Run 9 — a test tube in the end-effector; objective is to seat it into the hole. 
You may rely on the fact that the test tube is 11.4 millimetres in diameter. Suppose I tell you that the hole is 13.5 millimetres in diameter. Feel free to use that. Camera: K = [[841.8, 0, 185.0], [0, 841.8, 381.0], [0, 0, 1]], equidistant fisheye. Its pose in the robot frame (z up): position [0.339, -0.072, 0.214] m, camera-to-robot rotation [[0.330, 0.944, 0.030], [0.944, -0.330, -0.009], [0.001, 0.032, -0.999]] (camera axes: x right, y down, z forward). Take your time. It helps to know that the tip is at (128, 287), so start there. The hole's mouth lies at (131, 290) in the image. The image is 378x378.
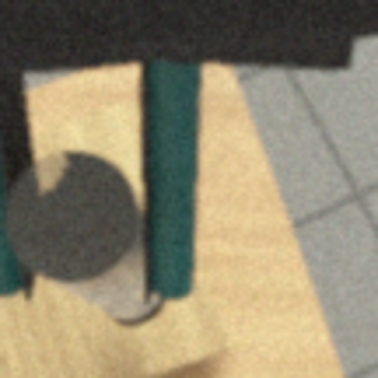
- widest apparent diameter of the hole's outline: 72 px
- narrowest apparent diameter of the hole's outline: 71 px
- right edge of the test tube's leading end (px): (158, 287)
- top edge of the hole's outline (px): (131, 255)
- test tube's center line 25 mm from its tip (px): (117, 272)
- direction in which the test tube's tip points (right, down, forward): [0.00, -0.03, 1.00]
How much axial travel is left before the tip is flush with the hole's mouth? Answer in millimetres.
Hard to tell when looking along the axis: about 8 to 25 mm. A side view would help.
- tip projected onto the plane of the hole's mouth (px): (132, 292)
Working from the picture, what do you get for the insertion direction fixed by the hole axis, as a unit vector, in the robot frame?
[0.00, 0.00, -1.00]
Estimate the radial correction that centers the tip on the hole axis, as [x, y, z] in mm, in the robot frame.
[-0.4, -0.2, 0.0]
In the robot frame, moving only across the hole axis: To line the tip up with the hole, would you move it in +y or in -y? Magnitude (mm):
0 mm
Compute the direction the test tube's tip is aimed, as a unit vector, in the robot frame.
[0.00, 0.00, -1.00]
